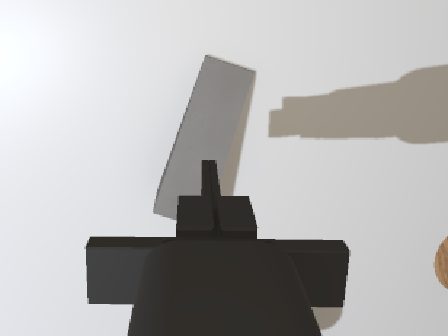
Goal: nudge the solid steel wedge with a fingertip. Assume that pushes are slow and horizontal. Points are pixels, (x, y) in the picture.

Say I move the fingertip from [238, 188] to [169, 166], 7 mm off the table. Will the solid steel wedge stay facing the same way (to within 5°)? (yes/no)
no

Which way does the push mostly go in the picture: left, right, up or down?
left
